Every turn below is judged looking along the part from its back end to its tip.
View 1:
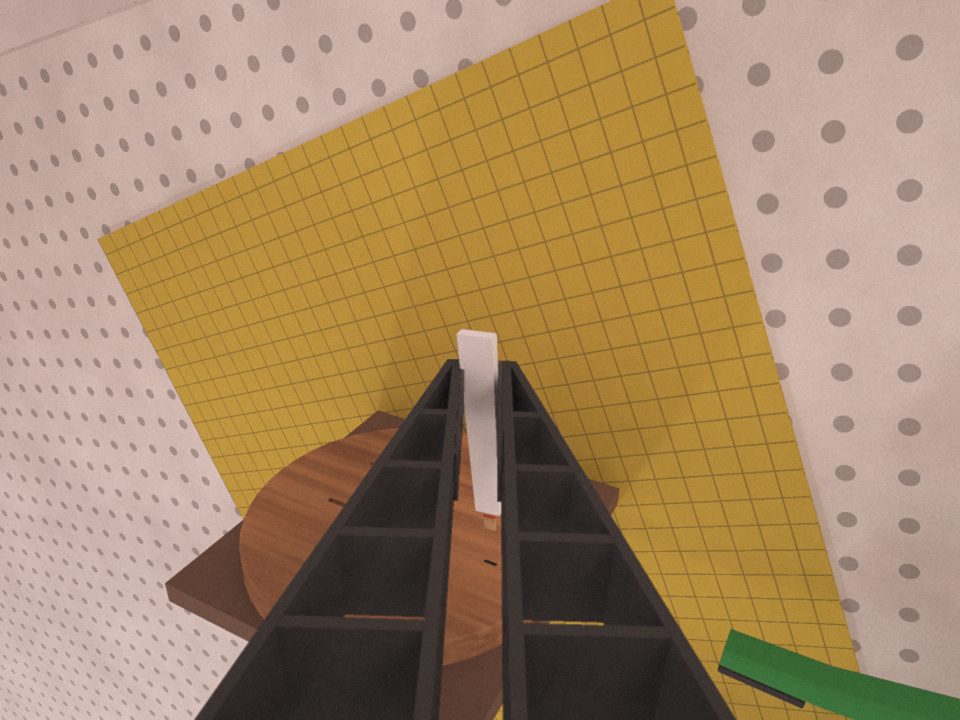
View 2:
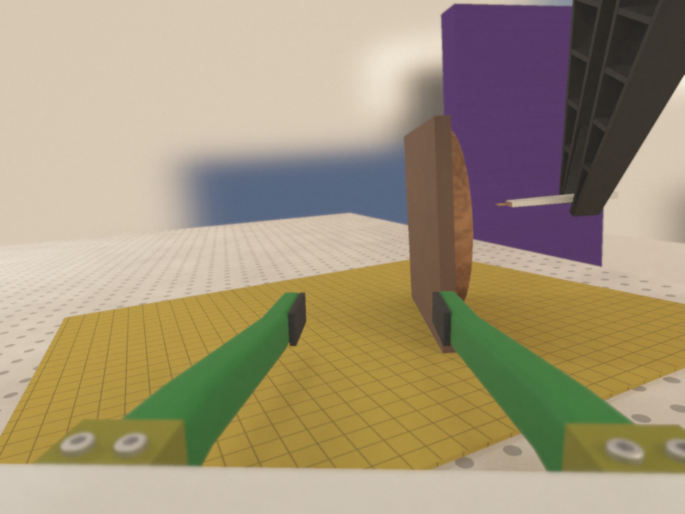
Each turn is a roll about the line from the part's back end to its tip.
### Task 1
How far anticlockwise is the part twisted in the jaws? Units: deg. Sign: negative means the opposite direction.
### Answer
-23
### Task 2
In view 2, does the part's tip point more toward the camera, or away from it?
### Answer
Toward
